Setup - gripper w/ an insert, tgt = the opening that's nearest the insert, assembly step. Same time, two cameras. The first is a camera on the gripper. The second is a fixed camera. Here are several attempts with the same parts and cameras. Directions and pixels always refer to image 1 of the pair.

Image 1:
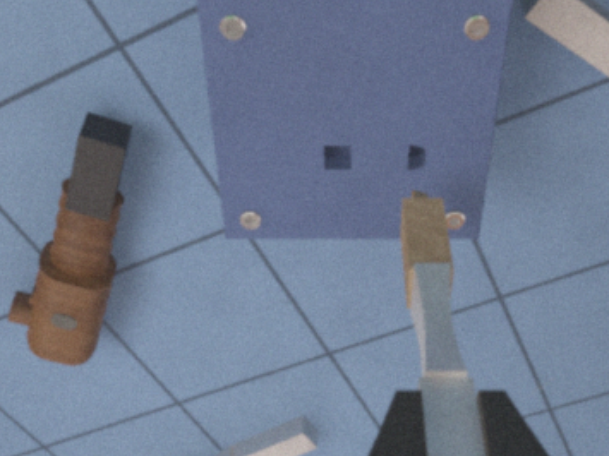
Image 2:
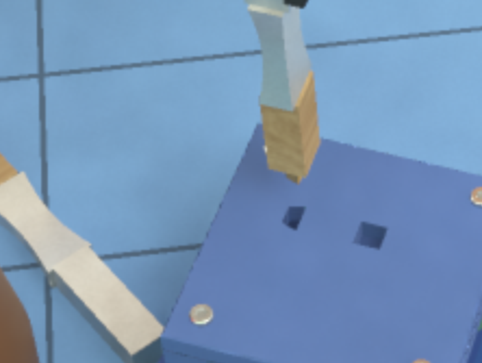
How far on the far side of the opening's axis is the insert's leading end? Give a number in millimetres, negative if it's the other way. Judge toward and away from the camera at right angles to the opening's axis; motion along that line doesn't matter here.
3.1
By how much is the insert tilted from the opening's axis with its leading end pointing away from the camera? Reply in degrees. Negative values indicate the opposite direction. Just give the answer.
3
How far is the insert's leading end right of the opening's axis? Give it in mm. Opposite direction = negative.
-0.4
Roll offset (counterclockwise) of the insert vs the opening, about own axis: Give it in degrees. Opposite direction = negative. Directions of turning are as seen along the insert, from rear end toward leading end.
0
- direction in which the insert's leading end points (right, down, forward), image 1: [0.00, -0.69, 0.72]

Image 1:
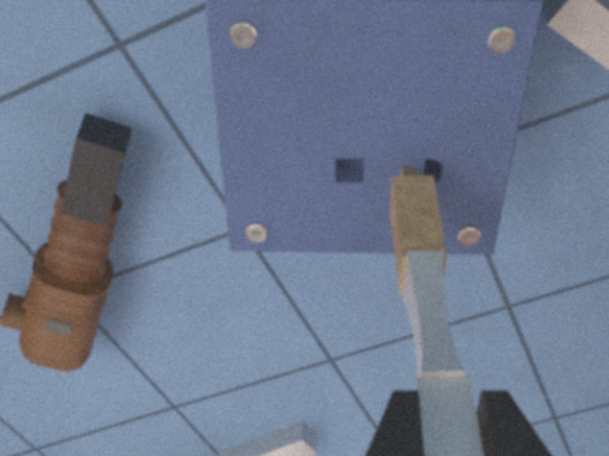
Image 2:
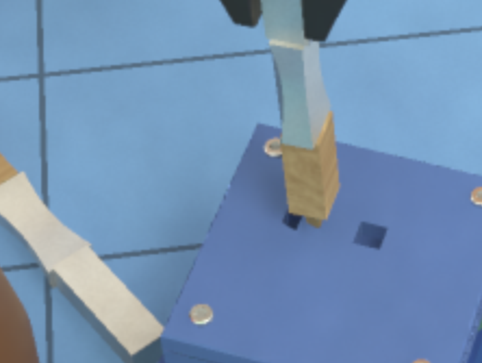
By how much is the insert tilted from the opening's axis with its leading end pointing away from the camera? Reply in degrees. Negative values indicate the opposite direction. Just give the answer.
-2
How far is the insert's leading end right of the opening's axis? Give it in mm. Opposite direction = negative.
-4.2
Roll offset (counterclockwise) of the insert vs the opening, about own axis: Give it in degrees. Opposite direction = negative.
1
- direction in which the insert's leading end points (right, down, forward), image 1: [-0.04, -0.76, 0.65]

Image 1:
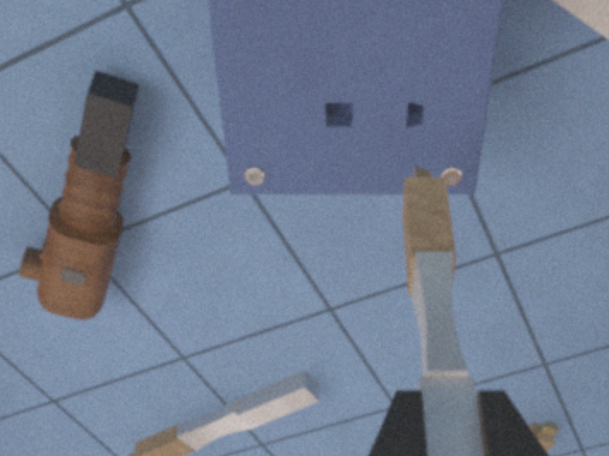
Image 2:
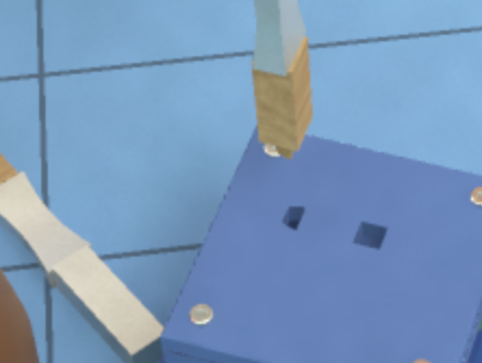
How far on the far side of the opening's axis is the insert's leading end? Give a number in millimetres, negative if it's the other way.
0.0
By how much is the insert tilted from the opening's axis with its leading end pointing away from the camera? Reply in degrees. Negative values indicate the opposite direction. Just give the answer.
0
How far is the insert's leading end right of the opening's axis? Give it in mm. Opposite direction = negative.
0.0
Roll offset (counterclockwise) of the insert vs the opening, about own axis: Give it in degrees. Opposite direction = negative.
0
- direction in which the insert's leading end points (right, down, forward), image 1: [0.00, -0.76, 0.65]
